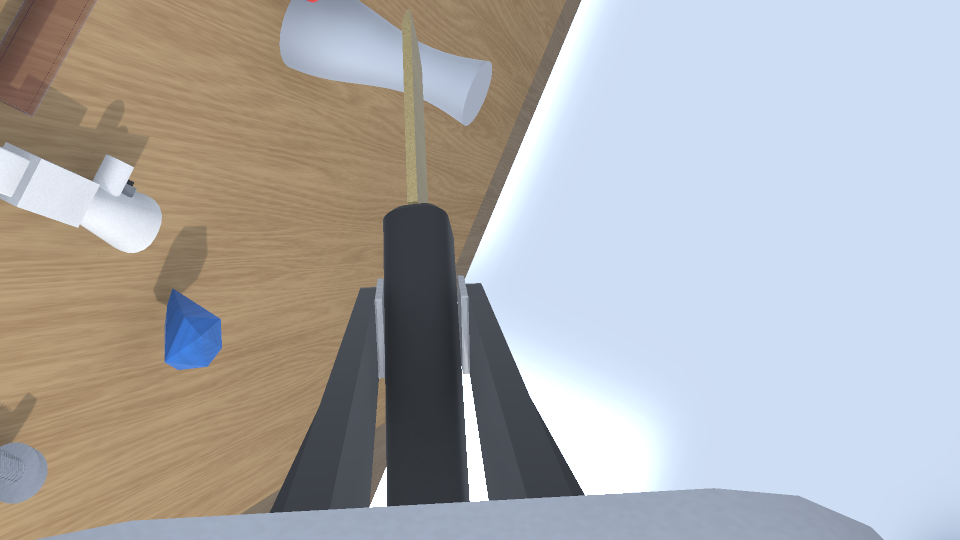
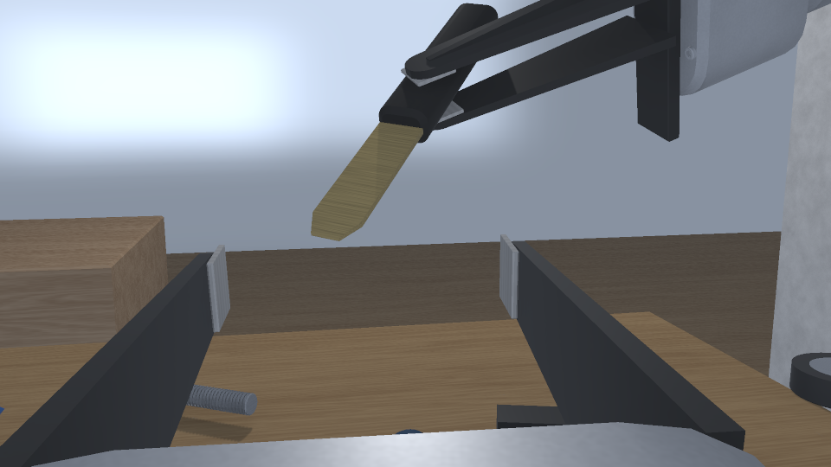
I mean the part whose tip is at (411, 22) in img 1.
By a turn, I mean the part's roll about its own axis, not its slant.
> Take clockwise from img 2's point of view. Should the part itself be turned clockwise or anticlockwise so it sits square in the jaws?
Anticlockwise

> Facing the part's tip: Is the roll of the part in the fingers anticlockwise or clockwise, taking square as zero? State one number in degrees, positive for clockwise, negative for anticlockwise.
+9

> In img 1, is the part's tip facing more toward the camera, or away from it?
Away
